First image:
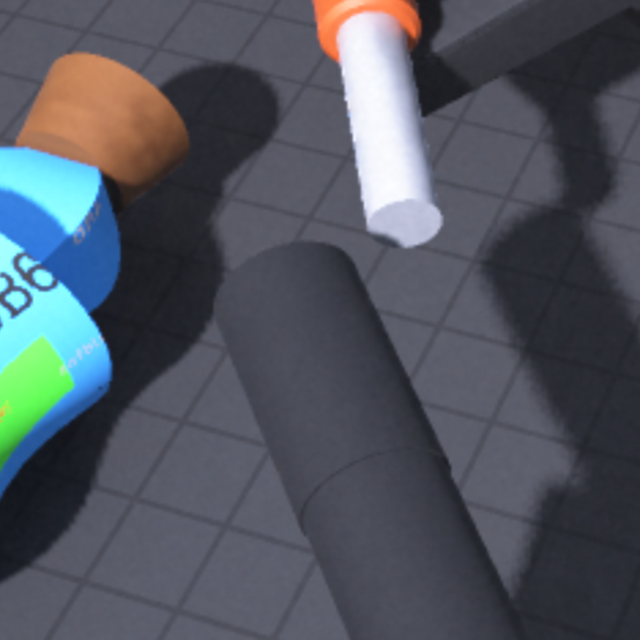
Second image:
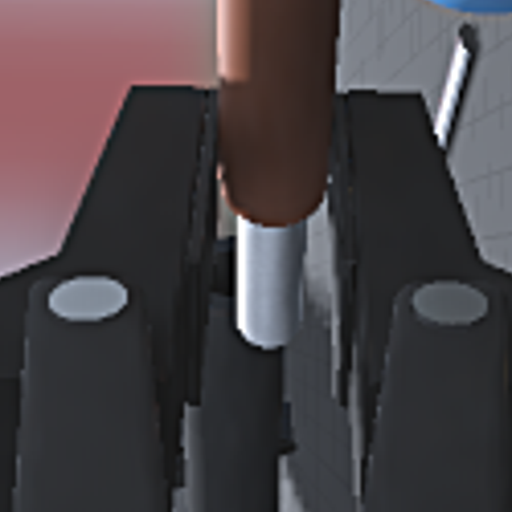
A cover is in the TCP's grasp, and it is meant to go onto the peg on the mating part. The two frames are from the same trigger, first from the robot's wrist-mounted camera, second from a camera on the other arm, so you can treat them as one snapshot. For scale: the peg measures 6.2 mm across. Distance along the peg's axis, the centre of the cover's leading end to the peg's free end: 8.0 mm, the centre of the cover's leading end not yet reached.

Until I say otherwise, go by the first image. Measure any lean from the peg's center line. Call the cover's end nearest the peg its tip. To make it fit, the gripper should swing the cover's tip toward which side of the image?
Right
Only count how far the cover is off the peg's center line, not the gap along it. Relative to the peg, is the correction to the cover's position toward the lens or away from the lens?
Away from the lens
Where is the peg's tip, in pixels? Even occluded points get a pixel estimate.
(404, 223)
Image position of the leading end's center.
(284, 290)
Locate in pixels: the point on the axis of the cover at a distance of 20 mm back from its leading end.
(372, 489)
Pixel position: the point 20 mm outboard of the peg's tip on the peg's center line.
(440, 418)
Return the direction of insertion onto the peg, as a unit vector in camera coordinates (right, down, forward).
[-0.21, -0.79, 0.57]
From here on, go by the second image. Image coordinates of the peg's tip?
(270, 318)
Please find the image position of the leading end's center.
(230, 273)
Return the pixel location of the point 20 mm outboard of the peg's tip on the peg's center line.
(267, 413)
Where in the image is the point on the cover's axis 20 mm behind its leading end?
(232, 398)
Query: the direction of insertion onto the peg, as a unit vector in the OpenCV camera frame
[0.07, -0.69, -0.72]
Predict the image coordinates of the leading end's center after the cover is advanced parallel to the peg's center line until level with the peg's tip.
(229, 231)
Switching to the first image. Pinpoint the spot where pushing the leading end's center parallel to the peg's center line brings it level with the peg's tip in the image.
(275, 214)
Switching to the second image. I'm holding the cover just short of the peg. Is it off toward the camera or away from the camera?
It's off away from the camera.
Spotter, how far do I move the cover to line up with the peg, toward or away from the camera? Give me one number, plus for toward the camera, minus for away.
+10.1 mm
